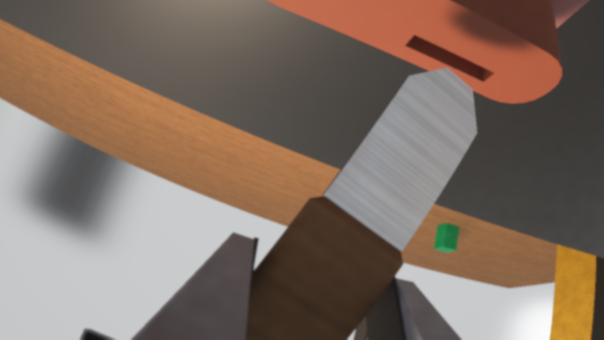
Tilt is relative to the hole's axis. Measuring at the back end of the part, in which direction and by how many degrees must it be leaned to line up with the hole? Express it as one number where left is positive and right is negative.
-24°

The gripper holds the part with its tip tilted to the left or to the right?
The tip is tilted to the right.

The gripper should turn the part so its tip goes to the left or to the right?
So the tip goes to the left.

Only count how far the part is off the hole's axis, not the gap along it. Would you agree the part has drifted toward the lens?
Yes

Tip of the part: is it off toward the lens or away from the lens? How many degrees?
Toward the lens, 6°

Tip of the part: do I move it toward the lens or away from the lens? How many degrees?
Away from the lens, 6°

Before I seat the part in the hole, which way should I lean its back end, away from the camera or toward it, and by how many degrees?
Toward the camera, by 6 degrees.

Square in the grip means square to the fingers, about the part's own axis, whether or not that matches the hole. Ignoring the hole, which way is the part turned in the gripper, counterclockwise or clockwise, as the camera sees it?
It's turned counterclockwise in the gripper.

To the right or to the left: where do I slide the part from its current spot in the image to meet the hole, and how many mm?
To the left, 2.3 mm

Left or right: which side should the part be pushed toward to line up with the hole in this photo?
left
